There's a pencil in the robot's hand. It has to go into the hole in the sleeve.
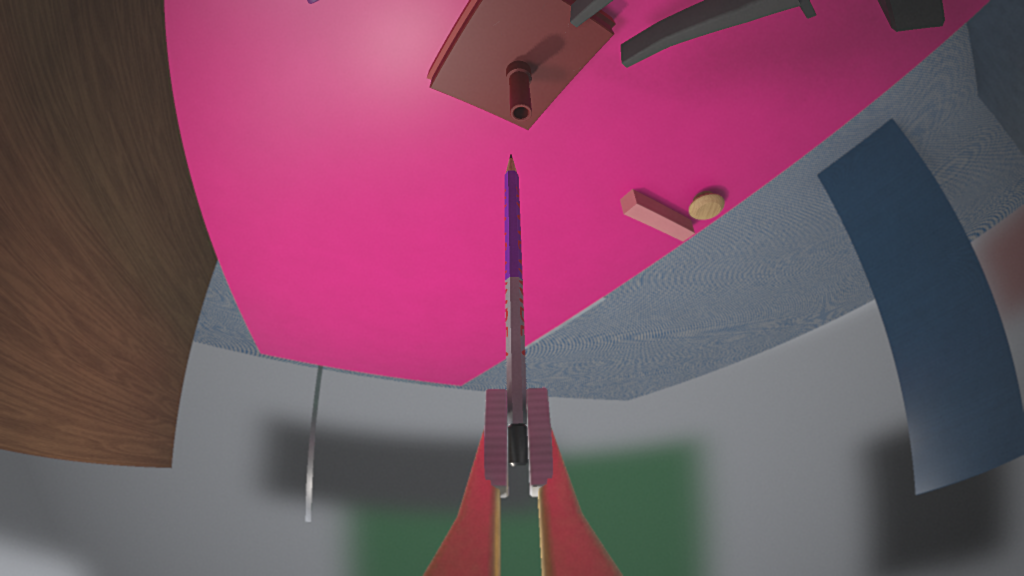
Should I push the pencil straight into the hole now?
No. Shift the pencil 6 mm to the right and 3 mm toward the viewer. Then push it straight in.
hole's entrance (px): [521, 113]
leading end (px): [510, 154]
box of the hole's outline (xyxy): [513, 107, 528, 119]
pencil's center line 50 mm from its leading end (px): [512, 230]
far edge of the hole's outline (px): [521, 119]
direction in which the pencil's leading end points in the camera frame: [-0.02, -0.89, 0.46]
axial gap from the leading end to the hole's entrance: 33 mm
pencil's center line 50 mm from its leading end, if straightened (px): [512, 230]
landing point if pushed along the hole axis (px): [510, 117]
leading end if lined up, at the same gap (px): [523, 149]
